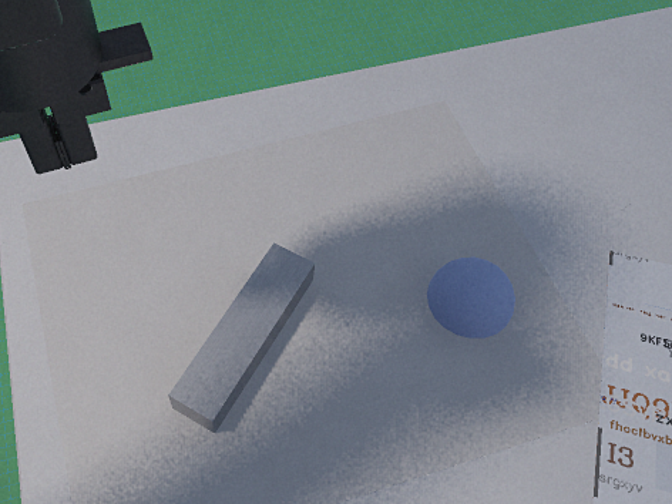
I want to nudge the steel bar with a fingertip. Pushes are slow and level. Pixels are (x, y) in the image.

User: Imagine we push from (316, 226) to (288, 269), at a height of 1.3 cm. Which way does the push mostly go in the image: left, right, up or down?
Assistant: down

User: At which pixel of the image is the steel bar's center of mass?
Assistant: (245, 333)

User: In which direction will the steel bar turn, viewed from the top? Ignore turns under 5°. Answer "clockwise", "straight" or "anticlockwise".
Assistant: straight
